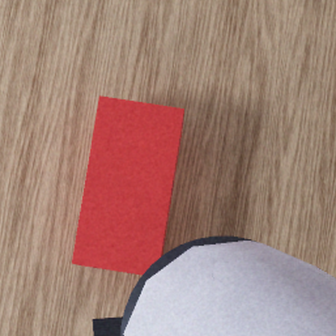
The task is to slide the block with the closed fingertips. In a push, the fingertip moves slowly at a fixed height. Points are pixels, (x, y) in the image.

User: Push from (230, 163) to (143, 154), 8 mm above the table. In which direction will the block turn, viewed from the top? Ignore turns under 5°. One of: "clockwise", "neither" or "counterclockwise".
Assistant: counterclockwise
